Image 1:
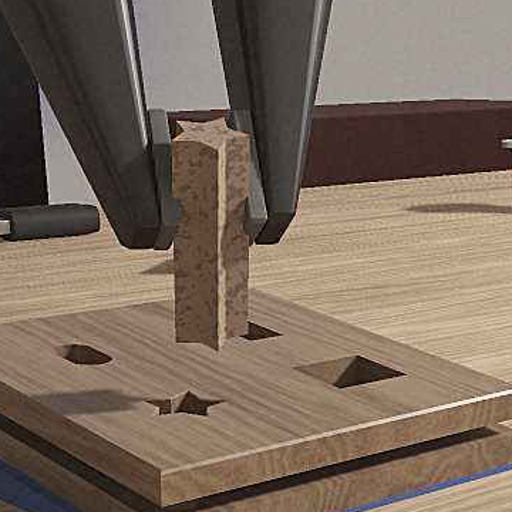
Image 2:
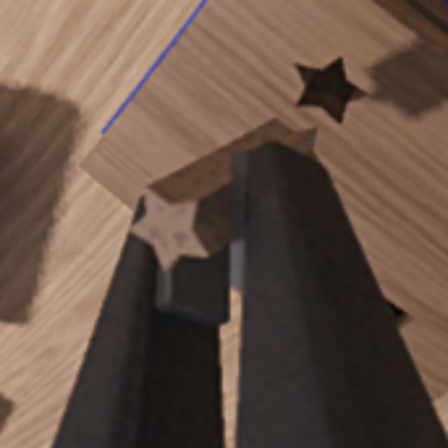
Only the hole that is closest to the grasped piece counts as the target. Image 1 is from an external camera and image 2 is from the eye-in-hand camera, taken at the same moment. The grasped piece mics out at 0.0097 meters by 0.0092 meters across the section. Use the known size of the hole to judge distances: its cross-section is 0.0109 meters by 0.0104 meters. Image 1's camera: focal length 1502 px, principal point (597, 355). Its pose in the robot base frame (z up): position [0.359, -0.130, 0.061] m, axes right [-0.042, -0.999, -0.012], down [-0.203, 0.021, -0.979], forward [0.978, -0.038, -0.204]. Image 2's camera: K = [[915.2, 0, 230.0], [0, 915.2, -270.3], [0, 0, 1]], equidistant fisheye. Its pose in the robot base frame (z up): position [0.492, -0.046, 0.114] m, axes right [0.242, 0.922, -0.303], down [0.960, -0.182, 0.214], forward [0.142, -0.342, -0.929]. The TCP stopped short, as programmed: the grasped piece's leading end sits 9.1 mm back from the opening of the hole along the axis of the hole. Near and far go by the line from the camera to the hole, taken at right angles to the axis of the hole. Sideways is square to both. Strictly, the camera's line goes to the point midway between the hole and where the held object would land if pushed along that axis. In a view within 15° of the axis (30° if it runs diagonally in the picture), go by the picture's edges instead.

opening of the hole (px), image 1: (183, 404)
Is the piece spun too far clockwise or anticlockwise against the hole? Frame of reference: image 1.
clockwise
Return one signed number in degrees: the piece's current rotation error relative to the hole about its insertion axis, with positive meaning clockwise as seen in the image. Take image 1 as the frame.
18
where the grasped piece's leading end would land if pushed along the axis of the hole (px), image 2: (315, 115)
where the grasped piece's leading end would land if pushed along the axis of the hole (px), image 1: (209, 396)
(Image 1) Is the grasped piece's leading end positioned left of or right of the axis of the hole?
right
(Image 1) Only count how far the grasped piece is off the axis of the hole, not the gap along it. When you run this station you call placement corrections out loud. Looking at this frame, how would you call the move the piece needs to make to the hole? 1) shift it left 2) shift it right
1
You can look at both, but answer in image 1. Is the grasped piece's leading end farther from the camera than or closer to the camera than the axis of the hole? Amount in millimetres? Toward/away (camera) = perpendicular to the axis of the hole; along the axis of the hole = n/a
farther, 3.4 mm
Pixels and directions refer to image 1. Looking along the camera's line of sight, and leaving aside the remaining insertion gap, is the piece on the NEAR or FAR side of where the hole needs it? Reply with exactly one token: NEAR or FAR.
FAR
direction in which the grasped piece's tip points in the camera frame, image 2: [0.48, 0.12, 0.87]
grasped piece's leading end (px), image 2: (293, 151)
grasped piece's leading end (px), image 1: (209, 332)
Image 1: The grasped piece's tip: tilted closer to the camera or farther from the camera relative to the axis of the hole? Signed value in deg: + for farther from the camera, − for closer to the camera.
16
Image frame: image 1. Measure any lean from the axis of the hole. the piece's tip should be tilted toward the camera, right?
yes
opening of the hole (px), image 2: (328, 90)
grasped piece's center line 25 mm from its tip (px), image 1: (208, 164)
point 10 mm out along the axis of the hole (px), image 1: (182, 332)
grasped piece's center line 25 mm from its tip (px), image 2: (190, 216)
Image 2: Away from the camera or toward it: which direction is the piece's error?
Away from the camera.
